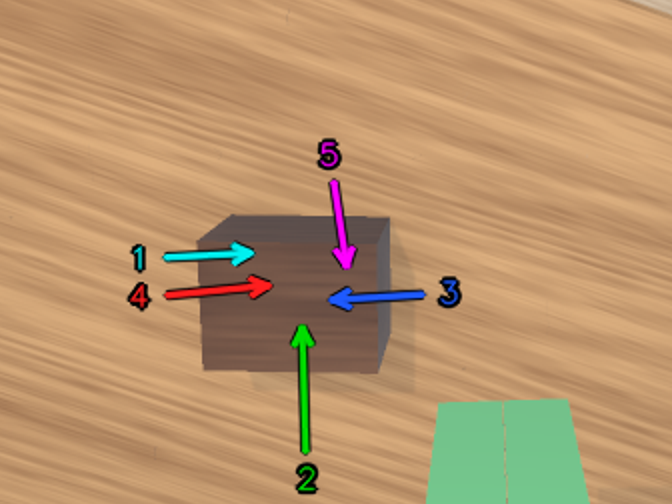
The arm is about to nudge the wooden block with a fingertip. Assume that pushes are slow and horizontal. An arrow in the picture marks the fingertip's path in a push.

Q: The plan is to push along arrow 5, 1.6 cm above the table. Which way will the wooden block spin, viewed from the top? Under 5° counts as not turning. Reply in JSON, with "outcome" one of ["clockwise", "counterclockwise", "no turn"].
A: {"outcome": "clockwise"}
